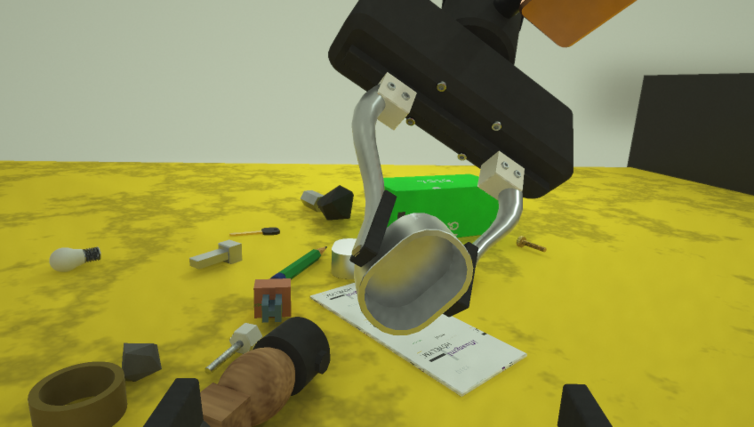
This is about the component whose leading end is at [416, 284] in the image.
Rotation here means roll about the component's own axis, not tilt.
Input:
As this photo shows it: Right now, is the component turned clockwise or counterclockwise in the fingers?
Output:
Clockwise
